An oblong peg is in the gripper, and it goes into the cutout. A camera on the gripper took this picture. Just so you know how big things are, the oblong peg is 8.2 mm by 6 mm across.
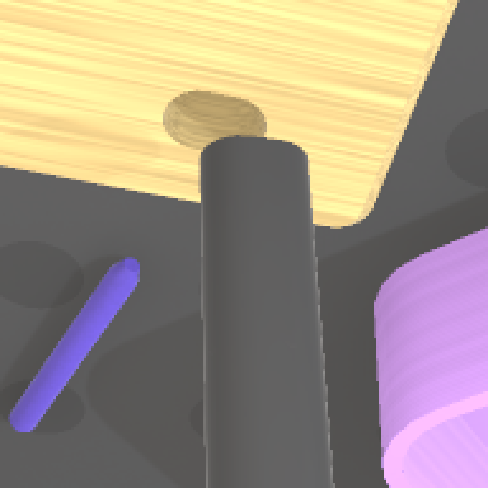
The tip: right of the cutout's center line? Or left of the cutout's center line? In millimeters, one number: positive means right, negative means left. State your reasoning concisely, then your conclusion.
Tip at (254, 160), cutout at (214, 123)
Gap along the axis ≈ 7.3 mm
Pushed straight in, it lands at (256, 100)
Its miss has a component of 40.0 px right
Scale that way ≈ 12.52 px/mm
Offset = 40.0 / 12.52 = 3.2 mm
Answer: 3.2
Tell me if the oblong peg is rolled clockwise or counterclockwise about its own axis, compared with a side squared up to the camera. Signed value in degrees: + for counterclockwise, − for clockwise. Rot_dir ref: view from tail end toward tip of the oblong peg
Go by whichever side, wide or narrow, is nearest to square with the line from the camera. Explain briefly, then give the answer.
Across its tip, its midline runs from (201, 154) to (305, 167)
Square to the camera, that would run from (200, 163) to (307, 158)
So it's rolled about 17° clockwise
Answer: -17
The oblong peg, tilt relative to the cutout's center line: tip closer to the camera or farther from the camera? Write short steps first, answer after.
If it were straight, the oblong peg would be seen about 42° from end-on
It's seen about 54° from end-on
Its tail end leans 54 - 42 = 12° farther from the camera, so its tip points closer to the camera
Answer: Closer
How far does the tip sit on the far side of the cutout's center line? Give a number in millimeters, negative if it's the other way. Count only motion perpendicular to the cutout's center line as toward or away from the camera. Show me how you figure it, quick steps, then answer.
Tip at (254, 160), cutout at (214, 123)
Gap along the axis ≈ 7.3 mm
Pushed straight in, it lands at (256, 100)
Its miss has a component of 26.0 px closer to the camera
Scale that way ≈ 9.66 px/mm
Offset = 26.0 / 9.66 = 2.7 mm
Answer: -2.7
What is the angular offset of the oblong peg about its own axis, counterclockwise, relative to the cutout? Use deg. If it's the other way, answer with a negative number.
-2
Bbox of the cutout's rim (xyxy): [162, 91, 266, 154]
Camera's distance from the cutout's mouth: 10.5 cm
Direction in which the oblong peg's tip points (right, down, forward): [-0.06, -0.82, 0.57]
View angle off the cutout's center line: 40°
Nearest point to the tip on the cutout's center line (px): (210, 184)
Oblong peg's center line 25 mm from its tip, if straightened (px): (244, 433)
